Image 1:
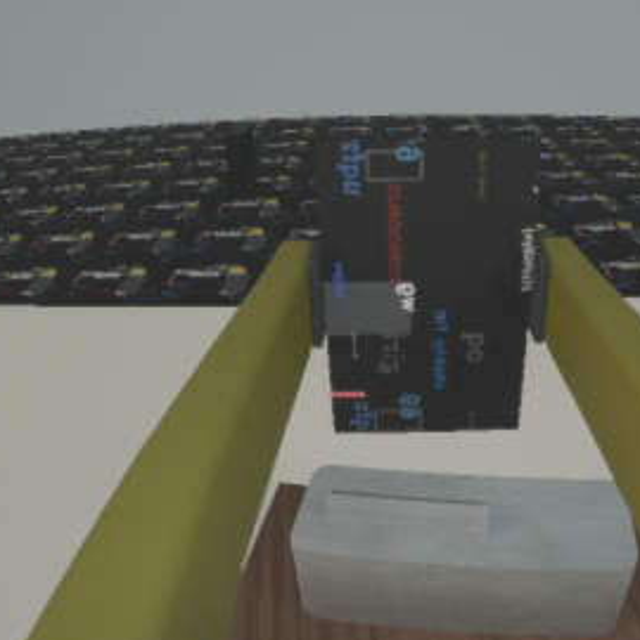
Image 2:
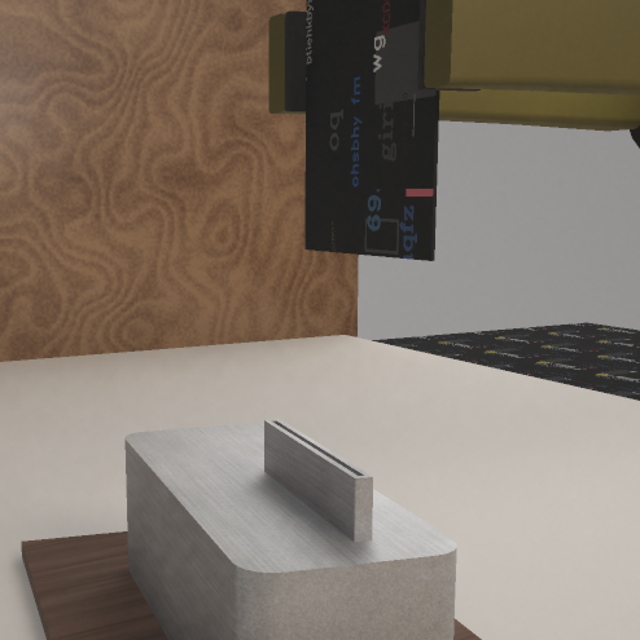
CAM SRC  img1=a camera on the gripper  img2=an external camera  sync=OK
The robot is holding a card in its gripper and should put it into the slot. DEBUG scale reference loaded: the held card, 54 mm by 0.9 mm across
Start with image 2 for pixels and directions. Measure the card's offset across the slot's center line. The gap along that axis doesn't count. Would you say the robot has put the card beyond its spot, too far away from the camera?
Yes
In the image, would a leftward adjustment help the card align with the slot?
Yes
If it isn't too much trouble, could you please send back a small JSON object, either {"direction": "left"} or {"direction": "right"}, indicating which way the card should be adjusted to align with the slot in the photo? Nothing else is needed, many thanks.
{"direction": "left"}
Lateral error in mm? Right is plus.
11.0 mm
